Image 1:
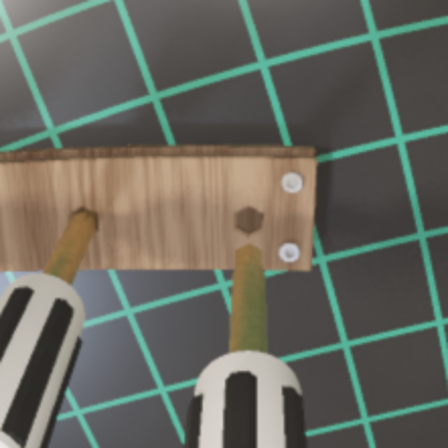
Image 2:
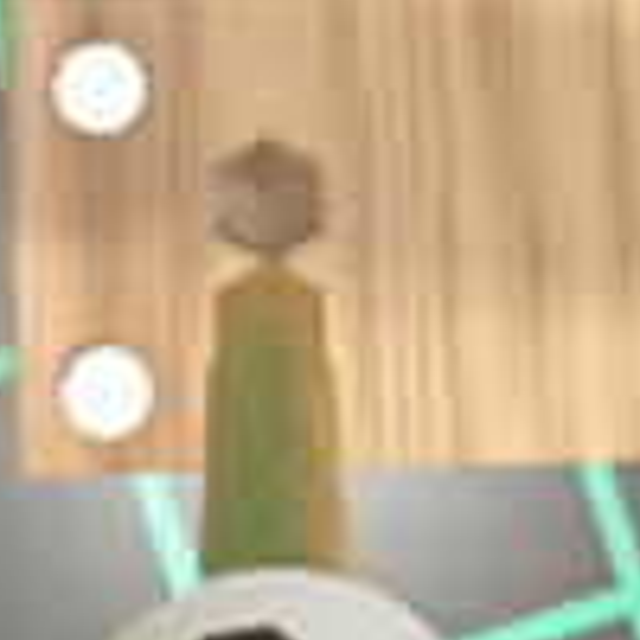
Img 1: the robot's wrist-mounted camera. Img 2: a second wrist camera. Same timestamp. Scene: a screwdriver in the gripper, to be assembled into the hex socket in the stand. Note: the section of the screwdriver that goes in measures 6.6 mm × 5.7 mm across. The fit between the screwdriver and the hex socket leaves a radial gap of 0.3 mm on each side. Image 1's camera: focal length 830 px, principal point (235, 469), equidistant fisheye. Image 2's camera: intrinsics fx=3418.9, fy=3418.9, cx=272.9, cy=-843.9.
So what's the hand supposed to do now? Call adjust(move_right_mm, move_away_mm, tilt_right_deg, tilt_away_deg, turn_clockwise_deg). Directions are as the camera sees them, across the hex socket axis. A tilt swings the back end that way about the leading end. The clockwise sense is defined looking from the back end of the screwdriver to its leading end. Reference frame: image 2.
adjust(0.0, -0.1, 0, 0, 0)
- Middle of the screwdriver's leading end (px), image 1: (248, 256)
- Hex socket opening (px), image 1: (249, 221)
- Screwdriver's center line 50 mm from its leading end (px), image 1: (247, 385)
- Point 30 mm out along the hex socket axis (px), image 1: (248, 277)
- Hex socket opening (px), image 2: (266, 202)
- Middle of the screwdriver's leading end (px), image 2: (270, 319)
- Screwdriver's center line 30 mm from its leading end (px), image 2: (273, 546)
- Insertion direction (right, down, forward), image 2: [-0.01, 0.01, 1.00]
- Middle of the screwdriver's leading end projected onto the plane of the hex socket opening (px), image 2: (266, 204)
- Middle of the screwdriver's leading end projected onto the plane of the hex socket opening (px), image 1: (249, 221)
